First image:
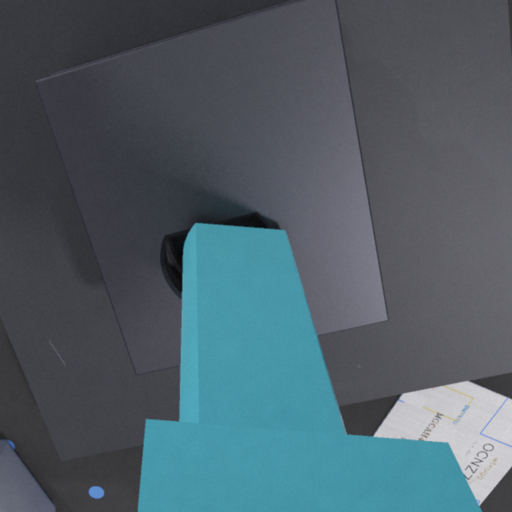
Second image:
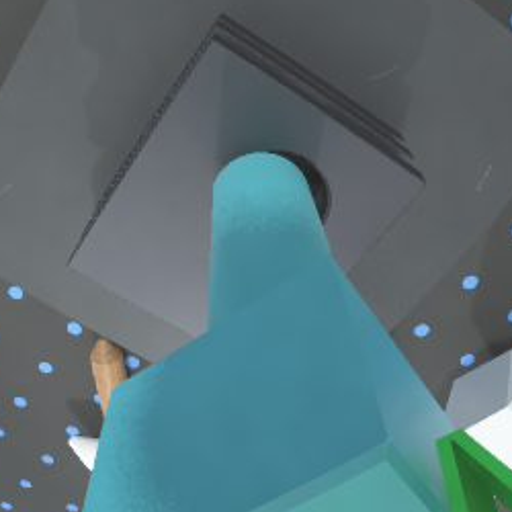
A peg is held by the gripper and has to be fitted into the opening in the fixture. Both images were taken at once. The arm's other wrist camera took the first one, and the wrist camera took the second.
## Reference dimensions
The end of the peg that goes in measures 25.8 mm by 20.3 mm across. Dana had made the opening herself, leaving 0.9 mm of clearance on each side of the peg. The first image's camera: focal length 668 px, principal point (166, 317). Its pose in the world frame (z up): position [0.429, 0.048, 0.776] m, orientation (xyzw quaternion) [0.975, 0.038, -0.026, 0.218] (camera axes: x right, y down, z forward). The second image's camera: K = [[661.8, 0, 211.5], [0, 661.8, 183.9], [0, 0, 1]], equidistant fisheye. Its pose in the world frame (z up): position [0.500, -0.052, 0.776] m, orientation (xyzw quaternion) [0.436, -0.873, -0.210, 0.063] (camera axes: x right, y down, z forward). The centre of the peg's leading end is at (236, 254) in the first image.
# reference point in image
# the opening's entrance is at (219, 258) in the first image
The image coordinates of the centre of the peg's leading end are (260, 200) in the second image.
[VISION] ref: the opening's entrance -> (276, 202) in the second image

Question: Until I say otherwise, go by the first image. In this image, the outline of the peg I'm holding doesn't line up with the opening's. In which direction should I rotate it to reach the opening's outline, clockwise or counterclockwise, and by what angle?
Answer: Counterclockwise, 20°.
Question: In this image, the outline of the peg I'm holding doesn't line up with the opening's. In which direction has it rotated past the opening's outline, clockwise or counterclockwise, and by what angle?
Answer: Clockwise, 20°.
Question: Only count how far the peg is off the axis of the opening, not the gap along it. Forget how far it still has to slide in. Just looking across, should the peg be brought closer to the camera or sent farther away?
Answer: farther away
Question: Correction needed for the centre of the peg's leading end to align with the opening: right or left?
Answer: left
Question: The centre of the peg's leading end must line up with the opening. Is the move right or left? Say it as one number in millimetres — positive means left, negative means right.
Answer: 4.1
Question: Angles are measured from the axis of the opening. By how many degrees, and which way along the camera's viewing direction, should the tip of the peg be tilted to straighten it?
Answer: 6° away from the camera
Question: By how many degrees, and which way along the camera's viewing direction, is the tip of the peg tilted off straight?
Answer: 6° toward the camera
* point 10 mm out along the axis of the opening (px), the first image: (219, 273)
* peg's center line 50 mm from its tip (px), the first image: (252, 377)
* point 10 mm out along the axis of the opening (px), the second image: (276, 219)
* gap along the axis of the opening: 2.6 mm
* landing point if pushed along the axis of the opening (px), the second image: (260, 195)
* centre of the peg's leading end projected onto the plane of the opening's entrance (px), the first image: (236, 251)
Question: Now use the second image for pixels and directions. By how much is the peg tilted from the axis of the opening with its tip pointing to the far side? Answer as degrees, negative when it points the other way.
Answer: 5
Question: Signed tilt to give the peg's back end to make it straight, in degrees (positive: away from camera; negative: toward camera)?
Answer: +5°
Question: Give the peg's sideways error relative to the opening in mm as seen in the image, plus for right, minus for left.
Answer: -4.0 mm
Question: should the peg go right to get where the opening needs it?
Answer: yes
